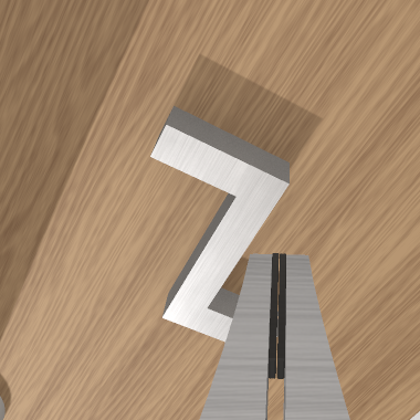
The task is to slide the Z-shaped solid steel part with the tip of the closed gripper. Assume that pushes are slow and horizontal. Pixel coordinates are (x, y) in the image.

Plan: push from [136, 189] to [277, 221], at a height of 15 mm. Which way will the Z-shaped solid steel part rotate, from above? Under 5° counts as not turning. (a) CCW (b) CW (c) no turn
b
